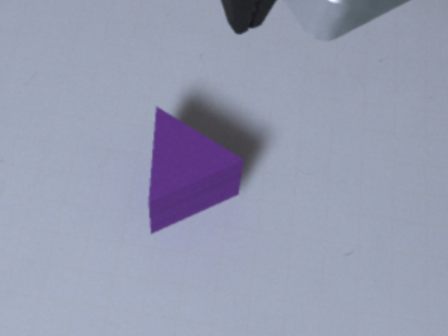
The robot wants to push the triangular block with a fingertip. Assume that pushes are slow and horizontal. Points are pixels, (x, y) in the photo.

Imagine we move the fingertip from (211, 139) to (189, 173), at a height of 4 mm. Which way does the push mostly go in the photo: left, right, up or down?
down

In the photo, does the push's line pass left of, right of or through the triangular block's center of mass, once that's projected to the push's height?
Through it

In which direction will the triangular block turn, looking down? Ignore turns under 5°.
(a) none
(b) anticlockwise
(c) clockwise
a
